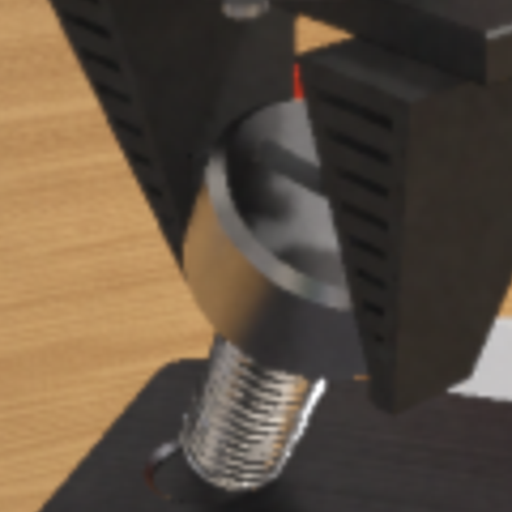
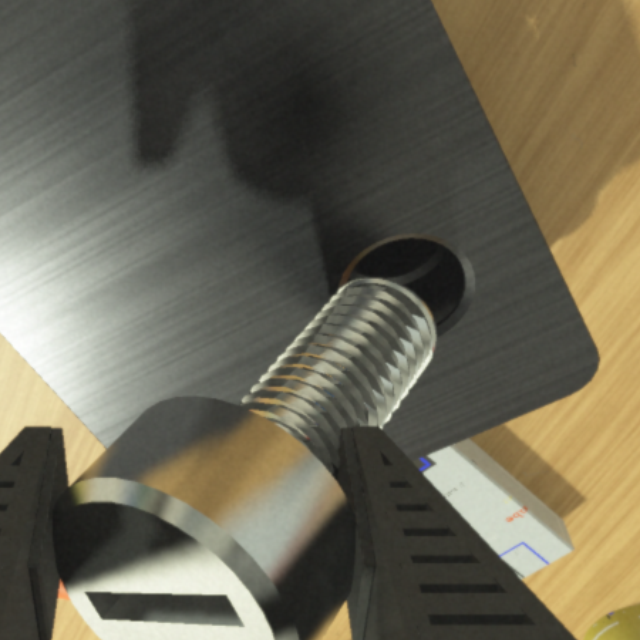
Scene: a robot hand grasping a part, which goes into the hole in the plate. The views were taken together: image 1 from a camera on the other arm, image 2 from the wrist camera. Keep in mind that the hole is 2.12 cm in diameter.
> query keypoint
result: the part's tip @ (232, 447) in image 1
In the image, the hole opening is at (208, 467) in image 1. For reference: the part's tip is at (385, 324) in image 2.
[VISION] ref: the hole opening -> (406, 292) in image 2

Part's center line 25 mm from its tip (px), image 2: (321, 404)
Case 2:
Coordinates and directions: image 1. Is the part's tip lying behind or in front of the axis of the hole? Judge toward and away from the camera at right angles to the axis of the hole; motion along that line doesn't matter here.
In front
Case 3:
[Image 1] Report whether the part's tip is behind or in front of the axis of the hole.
In front
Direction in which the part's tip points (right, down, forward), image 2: [0.52, -0.52, 0.68]
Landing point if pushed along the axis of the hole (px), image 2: (381, 308)
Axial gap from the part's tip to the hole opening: 4.9 mm
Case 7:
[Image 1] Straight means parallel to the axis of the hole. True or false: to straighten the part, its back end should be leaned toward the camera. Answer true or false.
false
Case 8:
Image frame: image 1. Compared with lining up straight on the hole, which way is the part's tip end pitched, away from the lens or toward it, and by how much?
Away from the lens, 27°
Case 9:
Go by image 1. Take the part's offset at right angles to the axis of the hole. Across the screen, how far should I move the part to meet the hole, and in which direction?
5.0 mm to the left
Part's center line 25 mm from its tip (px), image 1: (264, 372)
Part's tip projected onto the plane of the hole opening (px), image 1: (235, 469)
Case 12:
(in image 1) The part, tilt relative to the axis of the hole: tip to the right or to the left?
Left
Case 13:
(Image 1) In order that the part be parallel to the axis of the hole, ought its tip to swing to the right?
Yes
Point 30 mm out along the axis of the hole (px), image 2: (438, 402)
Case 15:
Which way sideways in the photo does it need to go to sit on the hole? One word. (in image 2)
right
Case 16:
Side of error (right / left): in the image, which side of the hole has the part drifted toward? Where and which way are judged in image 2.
Left
